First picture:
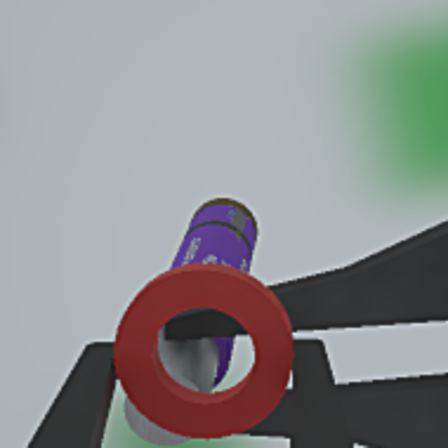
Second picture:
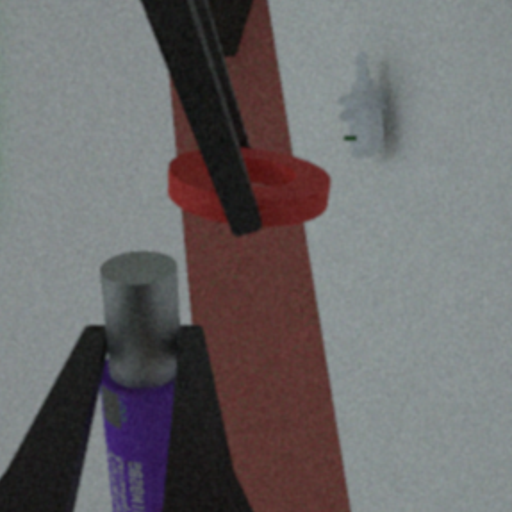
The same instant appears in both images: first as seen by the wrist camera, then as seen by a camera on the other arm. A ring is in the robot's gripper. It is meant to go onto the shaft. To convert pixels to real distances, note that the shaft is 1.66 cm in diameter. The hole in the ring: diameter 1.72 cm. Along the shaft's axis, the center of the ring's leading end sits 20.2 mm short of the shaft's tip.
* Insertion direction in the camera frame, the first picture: [-0.02, -0.32, 0.95]
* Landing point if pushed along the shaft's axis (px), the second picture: [247, 291]
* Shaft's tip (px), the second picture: [139, 266]
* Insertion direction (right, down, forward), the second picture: [0.00, 0.91, 0.42]
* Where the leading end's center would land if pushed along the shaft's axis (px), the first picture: [219, 303]
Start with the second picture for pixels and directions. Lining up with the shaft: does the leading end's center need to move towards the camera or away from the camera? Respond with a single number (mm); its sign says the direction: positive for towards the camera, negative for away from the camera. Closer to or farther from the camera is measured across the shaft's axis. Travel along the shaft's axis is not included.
-13
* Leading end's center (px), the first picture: [207, 346]
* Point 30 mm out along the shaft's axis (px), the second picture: [129, 130]
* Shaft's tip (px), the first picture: [165, 409]
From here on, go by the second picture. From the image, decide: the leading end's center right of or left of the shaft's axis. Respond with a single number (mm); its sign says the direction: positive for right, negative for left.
22
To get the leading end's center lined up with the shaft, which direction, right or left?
Left
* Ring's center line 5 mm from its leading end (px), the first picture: [203, 356]
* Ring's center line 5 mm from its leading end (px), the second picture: [249, 171]
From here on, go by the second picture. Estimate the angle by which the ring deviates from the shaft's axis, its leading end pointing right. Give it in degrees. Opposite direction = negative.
-5
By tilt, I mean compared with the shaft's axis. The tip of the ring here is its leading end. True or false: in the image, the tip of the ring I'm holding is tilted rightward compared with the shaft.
False
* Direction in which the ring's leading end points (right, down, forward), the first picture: [-0.02, -0.23, 0.97]
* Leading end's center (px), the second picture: [247, 196]
